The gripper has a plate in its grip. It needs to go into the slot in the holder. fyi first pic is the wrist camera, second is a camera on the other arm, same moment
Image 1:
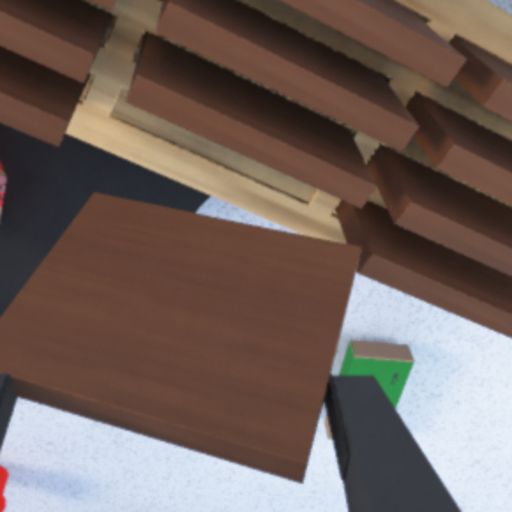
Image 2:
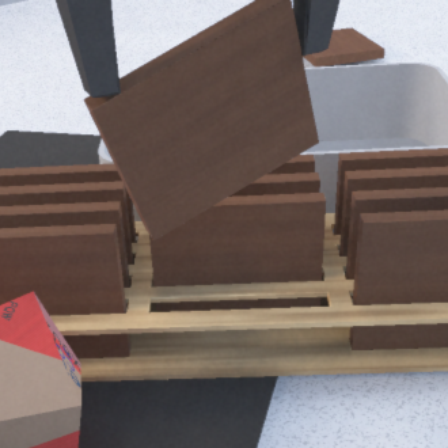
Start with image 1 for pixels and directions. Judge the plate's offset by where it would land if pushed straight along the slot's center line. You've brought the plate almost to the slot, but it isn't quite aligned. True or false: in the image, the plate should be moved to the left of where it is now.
False
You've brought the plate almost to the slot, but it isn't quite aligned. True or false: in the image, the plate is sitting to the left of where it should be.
True
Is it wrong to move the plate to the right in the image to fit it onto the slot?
No
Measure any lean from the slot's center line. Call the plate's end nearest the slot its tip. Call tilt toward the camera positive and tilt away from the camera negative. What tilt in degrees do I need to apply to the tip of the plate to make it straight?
-9°
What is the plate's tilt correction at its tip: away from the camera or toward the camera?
The tip needs 9° away from the camera.
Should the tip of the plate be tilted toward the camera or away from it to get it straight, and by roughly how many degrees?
Away from the camera, 9°
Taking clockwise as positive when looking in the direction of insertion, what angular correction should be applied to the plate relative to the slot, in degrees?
25°
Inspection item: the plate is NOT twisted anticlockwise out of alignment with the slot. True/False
False
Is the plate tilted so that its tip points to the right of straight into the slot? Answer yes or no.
yes
